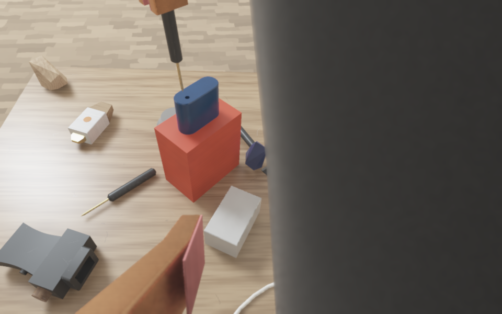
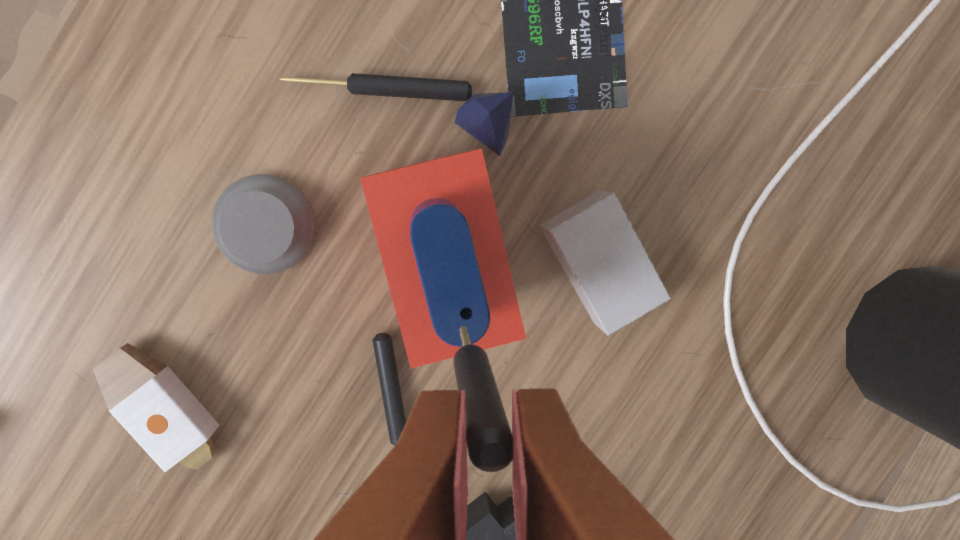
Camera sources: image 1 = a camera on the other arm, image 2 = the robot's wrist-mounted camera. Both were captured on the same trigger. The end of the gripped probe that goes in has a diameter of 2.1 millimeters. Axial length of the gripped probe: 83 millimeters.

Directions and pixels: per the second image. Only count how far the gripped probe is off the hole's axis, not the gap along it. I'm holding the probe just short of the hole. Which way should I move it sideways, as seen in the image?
Right.
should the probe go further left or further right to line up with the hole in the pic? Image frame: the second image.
further right
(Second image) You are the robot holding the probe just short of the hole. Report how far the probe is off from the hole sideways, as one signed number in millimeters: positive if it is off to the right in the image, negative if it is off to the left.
-2 mm
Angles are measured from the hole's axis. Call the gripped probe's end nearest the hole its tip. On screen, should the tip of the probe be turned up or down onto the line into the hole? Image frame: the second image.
down
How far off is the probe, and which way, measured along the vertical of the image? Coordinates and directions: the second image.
3 mm toward the bottom
